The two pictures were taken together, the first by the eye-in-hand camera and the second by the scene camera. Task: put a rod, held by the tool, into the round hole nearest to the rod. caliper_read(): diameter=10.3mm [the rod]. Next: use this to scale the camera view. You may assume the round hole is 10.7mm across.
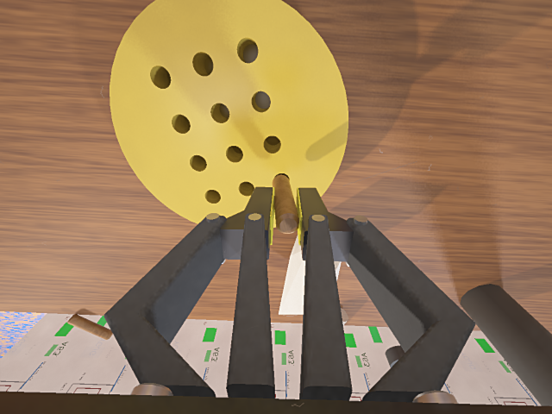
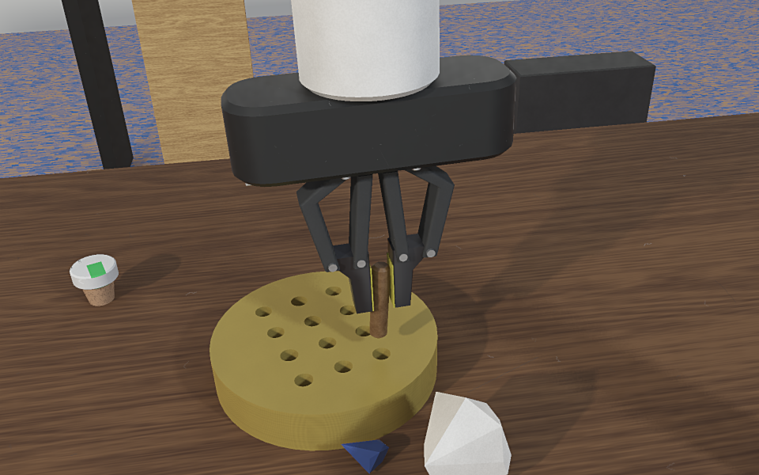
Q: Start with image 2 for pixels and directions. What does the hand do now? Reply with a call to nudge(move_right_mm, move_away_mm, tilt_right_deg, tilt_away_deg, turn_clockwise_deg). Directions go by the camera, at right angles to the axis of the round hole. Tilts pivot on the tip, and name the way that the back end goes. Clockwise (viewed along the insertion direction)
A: nudge(1.4, -3.7, -4, -1, 0)

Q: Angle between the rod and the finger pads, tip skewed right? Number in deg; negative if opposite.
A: -5
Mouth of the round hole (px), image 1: [281, 180]
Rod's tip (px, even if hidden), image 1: [280, 182]
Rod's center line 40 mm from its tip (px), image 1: [286, 216]
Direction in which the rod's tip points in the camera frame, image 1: [-0.06, -0.48, 0.87]
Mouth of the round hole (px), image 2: [381, 353]
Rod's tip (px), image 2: [378, 334]
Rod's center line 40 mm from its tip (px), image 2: [380, 275]
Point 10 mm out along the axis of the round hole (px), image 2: [380, 340]
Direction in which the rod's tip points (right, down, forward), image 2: [-0.04, 0.86, 0.50]
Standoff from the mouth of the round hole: 11 mm
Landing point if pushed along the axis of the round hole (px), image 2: [378, 349]
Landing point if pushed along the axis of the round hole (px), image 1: [280, 175]
